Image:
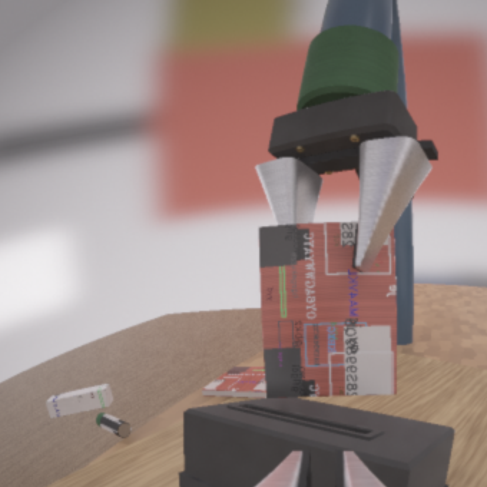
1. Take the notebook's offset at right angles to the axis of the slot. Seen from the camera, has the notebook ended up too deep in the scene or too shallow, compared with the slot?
Too deep

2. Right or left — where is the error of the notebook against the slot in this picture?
Right

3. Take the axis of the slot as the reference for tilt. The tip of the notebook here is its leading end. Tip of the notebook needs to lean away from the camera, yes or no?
No

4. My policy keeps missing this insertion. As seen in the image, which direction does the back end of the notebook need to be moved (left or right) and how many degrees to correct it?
Right, 8 degrees

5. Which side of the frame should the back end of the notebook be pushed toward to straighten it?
Right
